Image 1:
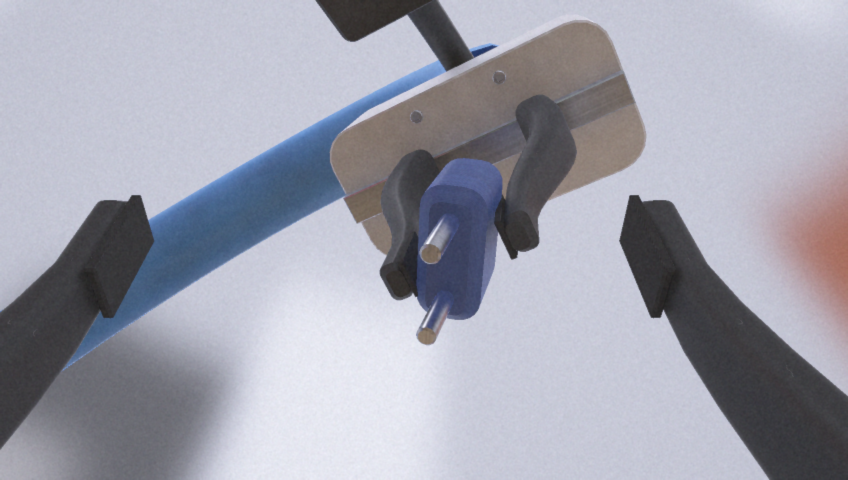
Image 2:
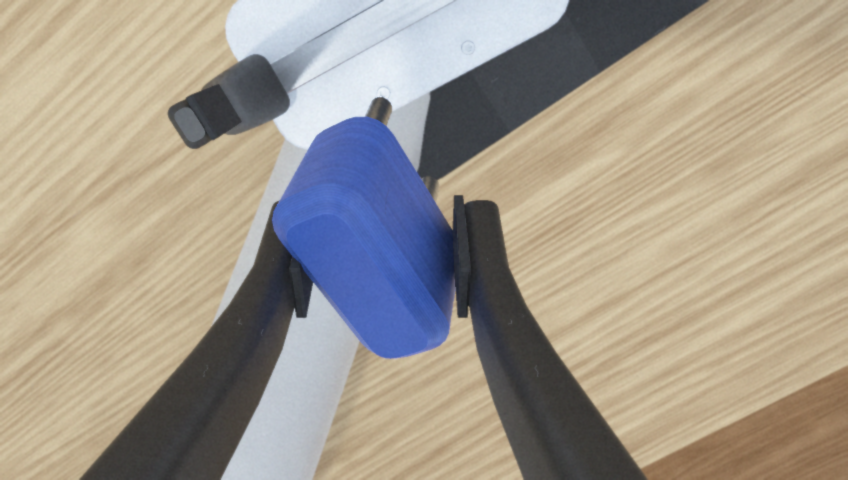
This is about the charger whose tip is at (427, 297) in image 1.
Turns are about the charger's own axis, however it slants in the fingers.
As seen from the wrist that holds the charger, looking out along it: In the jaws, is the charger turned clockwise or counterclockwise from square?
counterclockwise
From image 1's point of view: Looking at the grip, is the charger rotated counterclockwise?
no
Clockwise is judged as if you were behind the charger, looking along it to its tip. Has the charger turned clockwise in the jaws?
no
